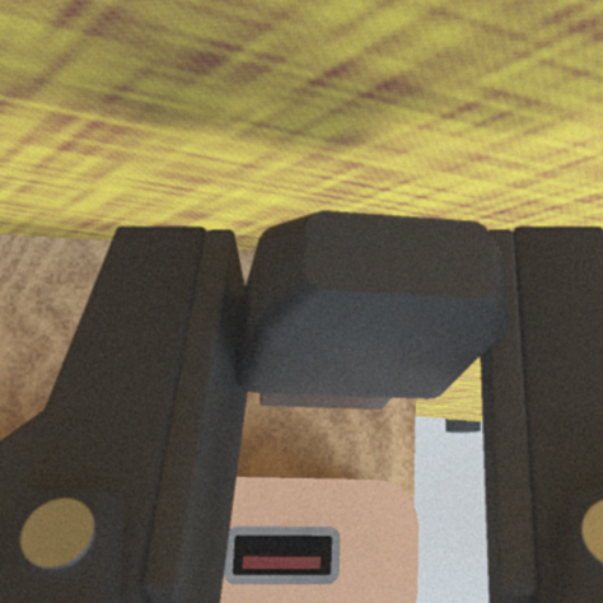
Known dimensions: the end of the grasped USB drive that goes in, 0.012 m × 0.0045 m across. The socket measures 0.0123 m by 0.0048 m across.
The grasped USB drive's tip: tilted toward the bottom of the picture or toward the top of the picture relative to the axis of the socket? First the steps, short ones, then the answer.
Tip at (322, 385)
30 mm back along its center line: (383, 283)
If it were straight, that would be at (381, 342)
The difference has a component of 59.8 px toward the top of the picture
At about 13.74 px/mm, that's 59.8 / 13.74 = 4.4 mm
Its tail end leans asin(4.4 / 30) = 8° that way, so its tip points toward the bottom of the picture
So: Down
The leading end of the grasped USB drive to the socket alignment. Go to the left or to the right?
Right
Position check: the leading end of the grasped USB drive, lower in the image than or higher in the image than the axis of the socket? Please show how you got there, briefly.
Tip at (322, 385), socket at (283, 555)
Gap along the axis ≈ 38.8 mm
Pushed straight in, it lands at (279, 416)
Its miss has a component of 138.9 px toward the top of the picture
Scale that way ≈ 8.26 px/mm
Offset = 138.9 / 8.26 = 16.8 mm
So: Higher
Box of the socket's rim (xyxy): [231, 534, 332, 575]
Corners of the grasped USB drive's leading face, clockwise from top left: (260, 359), (382, 365), (383, 410), (258, 406)
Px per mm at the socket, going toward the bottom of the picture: 8.6
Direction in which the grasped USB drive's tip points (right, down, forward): [-0.23, 0.44, 0.87]
